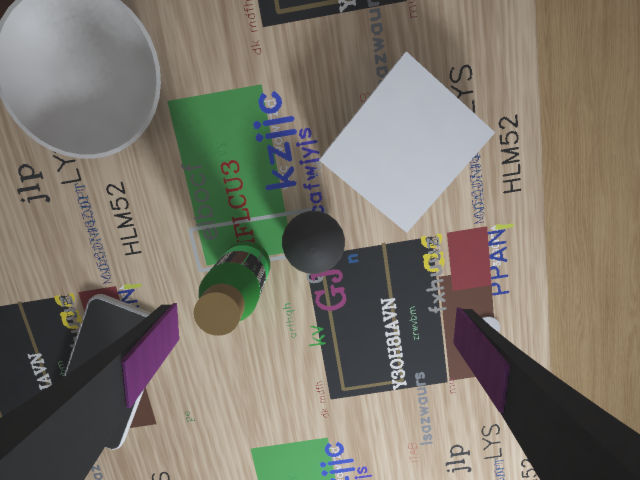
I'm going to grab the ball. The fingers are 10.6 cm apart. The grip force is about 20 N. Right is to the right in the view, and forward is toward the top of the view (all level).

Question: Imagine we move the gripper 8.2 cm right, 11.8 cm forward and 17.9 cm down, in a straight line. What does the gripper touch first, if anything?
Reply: Nothing

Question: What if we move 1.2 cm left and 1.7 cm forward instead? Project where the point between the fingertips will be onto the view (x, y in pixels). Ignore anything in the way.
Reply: (285, 280)

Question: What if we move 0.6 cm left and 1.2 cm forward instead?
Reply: (301, 293)

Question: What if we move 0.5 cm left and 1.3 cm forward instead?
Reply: (302, 292)

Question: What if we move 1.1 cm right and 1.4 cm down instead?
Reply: (342, 309)

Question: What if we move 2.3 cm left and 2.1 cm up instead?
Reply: (249, 349)

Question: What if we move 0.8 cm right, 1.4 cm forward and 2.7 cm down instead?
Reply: (334, 267)

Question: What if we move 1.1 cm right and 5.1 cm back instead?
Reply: (344, 438)

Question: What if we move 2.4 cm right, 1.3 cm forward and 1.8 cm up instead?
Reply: (388, 308)
